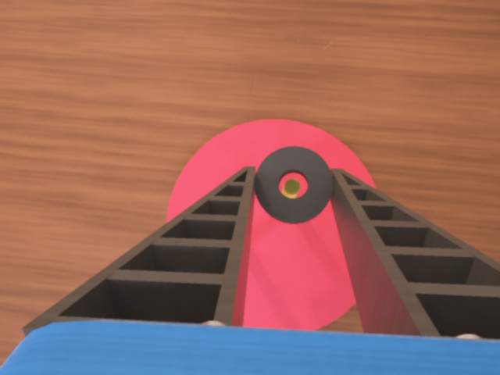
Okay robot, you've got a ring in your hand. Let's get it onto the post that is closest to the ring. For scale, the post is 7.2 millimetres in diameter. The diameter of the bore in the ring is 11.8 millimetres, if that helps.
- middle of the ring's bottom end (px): (293, 186)
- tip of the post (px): (292, 186)
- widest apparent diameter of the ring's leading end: 75 px
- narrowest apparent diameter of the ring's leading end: 73 px
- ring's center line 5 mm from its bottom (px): (293, 184)
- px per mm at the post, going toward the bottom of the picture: 2.3
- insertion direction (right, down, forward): [0.05, 0.17, 0.98]
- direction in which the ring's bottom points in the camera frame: [0.14, 0.17, 0.98]

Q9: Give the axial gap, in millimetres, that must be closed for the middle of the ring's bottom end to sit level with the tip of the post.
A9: Hard to tell when looking along the axis: roughly 0 to 14 mm. A look from the side would help.
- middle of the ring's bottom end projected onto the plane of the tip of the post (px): (292, 188)
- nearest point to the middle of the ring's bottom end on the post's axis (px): (292, 184)
